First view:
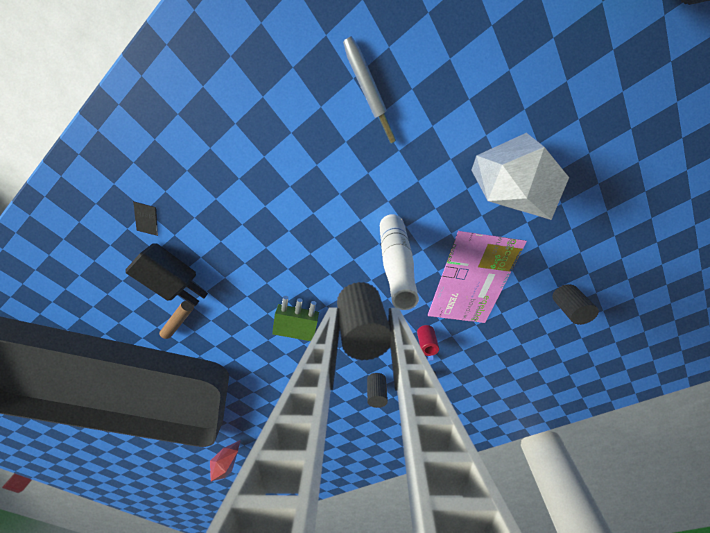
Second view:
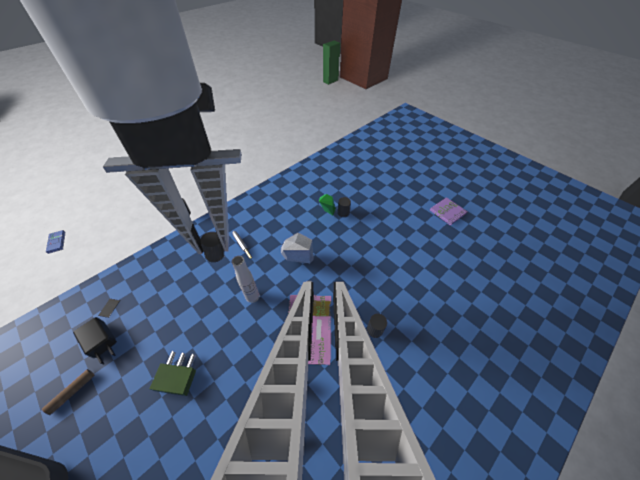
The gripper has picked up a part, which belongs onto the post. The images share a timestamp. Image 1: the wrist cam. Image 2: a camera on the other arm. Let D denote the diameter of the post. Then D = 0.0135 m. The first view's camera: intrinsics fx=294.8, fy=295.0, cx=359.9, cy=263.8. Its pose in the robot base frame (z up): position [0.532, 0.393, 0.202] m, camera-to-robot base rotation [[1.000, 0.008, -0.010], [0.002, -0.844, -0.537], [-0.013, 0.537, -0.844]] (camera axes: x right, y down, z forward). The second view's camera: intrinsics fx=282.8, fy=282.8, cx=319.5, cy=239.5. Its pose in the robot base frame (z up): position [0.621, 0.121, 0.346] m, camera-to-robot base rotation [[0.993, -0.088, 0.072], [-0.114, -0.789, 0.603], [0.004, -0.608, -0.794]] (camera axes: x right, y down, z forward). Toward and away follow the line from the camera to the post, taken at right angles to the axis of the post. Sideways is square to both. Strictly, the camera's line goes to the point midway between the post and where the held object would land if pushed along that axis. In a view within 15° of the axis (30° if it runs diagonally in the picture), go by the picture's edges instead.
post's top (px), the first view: (405, 300)
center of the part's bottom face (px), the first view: (358, 299)
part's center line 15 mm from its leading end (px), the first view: (363, 321)
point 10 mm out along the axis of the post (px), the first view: (407, 313)
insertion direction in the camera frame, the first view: [0.01, -0.54, 0.84]
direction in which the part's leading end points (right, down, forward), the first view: [-0.14, -0.52, 0.84]
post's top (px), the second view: (237, 260)
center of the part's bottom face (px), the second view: (214, 254)
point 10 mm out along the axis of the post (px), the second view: (235, 255)
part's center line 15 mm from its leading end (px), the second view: (212, 246)
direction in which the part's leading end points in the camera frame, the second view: [-0.15, 0.62, 0.77]
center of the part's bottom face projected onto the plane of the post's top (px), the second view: (216, 258)
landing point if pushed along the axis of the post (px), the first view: (358, 290)
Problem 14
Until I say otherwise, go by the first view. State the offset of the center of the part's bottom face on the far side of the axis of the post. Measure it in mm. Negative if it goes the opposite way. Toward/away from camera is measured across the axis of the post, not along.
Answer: -8.0
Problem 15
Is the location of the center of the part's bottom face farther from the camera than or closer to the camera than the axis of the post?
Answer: closer
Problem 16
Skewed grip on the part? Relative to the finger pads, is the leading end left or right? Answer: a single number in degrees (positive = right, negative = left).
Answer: -9
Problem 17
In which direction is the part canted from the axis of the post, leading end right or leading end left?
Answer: left
